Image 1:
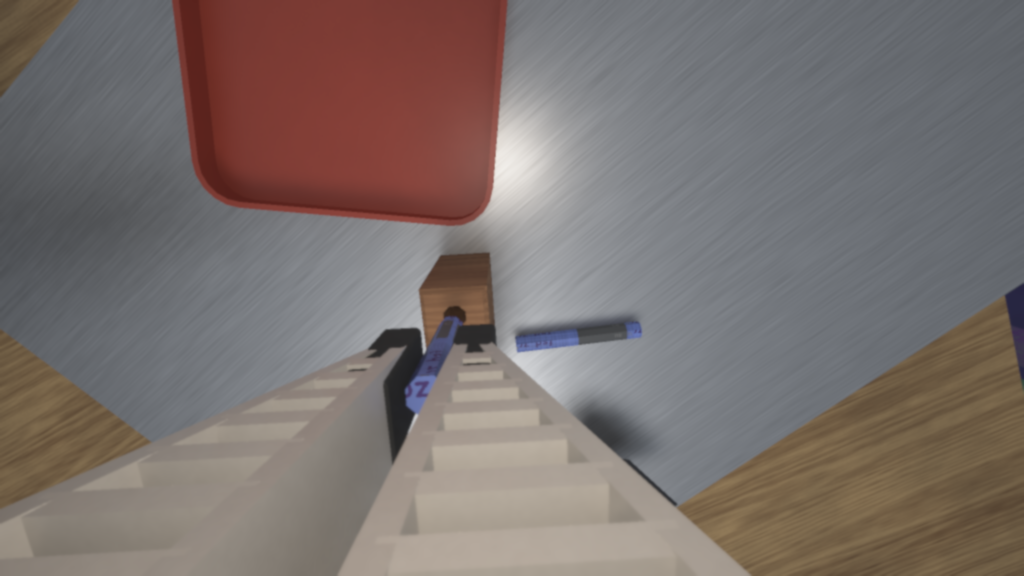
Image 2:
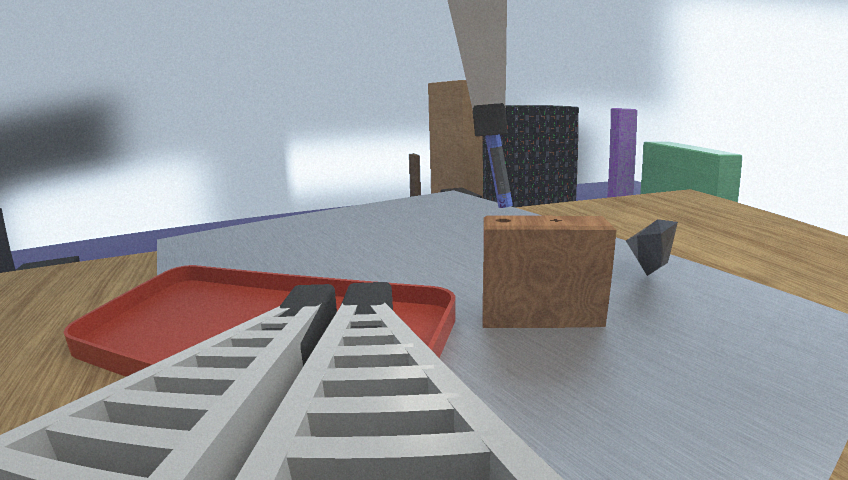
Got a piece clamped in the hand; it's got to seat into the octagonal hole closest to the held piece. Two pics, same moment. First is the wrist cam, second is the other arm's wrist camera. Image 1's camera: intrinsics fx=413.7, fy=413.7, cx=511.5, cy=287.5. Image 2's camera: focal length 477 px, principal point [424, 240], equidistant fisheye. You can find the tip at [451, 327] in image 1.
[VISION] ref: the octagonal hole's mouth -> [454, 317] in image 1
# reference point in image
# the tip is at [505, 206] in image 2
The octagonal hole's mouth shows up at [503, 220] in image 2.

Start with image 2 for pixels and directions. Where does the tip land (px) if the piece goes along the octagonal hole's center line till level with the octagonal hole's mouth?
[505, 220]
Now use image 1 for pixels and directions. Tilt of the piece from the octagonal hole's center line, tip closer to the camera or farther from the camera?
farther
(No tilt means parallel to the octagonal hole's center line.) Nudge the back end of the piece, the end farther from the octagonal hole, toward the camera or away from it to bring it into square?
Away from it
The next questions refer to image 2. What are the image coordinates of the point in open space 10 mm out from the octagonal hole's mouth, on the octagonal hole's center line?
[503, 201]
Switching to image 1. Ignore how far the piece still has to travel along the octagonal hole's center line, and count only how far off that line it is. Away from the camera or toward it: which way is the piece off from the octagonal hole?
away
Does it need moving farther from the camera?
No.
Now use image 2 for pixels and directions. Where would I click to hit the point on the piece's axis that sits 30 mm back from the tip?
[495, 150]
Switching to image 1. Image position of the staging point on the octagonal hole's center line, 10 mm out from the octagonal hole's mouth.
[451, 327]
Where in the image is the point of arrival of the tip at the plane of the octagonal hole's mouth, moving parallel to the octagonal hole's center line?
[453, 319]
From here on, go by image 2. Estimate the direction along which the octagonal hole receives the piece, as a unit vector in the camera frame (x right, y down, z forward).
[0.03, 0.96, 0.30]
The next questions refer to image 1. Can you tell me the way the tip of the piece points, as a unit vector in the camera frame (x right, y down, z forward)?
[-0.07, -0.11, 0.99]
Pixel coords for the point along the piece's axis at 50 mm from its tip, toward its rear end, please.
[434, 374]
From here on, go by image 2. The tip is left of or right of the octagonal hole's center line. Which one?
right
